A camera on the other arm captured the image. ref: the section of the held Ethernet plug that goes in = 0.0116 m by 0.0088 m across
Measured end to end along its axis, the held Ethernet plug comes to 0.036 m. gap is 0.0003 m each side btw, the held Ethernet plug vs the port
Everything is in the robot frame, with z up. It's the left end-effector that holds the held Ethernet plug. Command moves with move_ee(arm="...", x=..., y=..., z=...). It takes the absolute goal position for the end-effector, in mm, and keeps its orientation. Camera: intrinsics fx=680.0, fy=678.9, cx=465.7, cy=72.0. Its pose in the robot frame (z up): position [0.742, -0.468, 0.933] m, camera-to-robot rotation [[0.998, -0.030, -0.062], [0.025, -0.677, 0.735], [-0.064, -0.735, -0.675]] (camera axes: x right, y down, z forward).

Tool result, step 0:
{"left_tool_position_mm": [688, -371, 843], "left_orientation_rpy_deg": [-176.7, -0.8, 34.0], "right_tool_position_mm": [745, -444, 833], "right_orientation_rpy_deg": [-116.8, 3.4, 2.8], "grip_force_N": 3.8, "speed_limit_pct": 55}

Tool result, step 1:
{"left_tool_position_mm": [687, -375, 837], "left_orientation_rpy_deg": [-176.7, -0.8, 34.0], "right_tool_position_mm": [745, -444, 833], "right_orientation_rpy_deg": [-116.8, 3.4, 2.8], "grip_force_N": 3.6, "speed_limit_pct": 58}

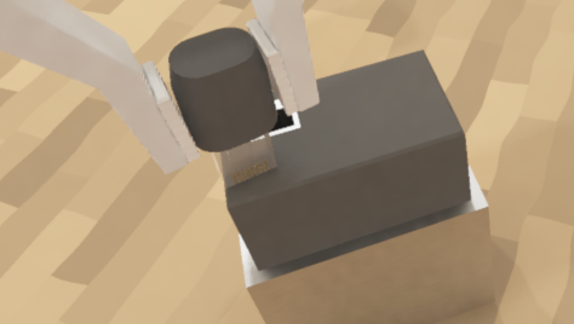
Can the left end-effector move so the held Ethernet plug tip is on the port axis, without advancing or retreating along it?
move_ee(arm="left", x=688, y=-361, z=837)

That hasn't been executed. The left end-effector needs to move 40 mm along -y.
move_ee(arm="left", x=687, y=-415, z=837)
